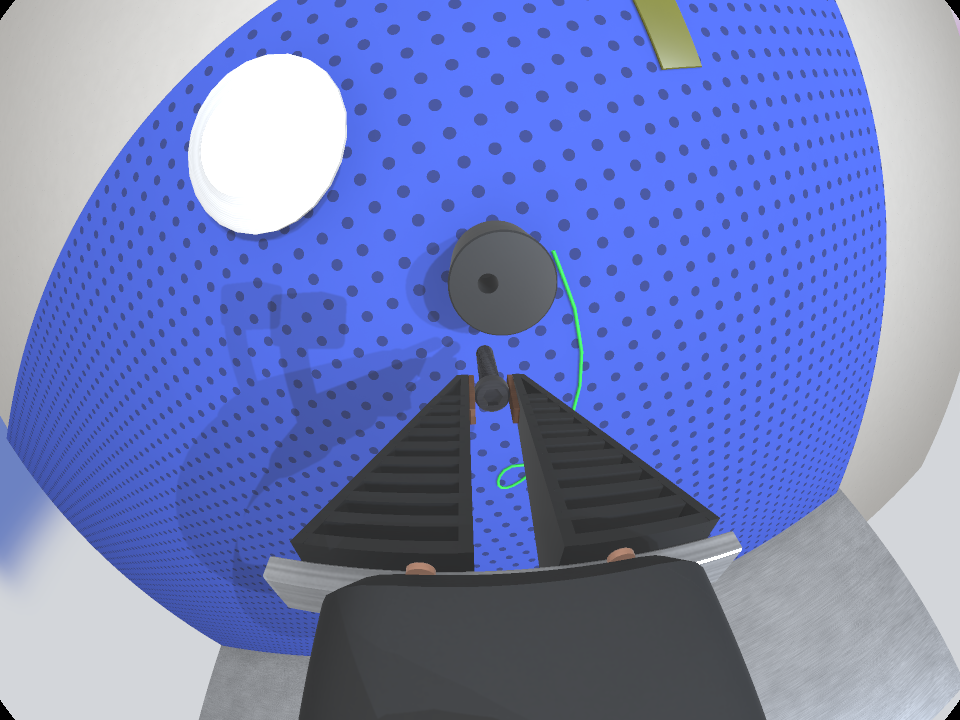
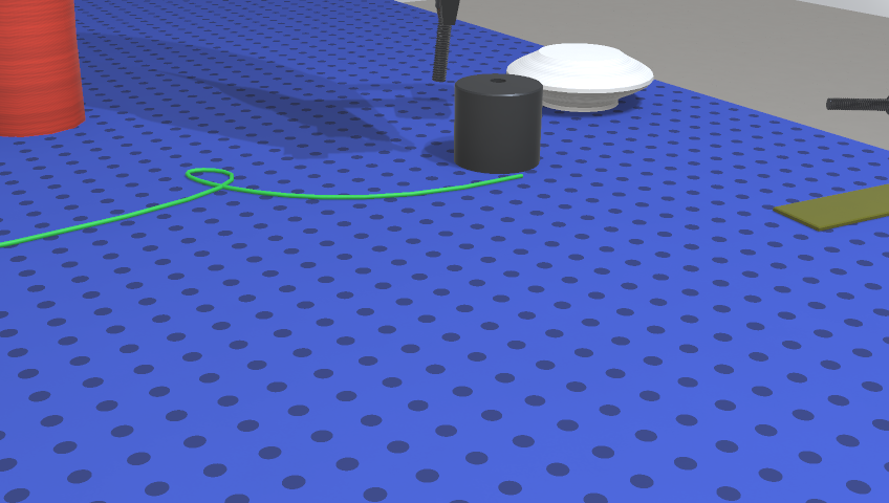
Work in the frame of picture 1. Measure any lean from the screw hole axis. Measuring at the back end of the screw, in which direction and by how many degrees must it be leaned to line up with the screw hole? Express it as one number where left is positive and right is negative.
+1.6°
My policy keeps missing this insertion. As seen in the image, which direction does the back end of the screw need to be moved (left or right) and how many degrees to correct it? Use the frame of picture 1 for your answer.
Left, 1.6 degrees
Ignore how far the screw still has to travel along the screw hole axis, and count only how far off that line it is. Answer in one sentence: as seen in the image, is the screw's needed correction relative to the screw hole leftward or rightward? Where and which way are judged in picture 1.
Its needed correction is rightward.
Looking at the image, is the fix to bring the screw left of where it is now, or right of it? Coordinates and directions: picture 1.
The fix is to bring it right.
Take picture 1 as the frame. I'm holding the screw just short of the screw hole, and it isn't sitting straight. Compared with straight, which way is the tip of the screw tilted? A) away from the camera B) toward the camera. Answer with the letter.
A
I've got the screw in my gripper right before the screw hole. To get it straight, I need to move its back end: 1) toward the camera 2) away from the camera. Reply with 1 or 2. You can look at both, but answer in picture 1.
2
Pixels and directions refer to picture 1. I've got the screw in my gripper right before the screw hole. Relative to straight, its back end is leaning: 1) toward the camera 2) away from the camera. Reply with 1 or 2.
1
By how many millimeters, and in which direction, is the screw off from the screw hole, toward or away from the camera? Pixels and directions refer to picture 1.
31.9 mm away from the camera
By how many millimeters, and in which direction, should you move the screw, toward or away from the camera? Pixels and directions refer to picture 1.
31.9 mm toward the camera
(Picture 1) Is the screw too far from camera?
Yes
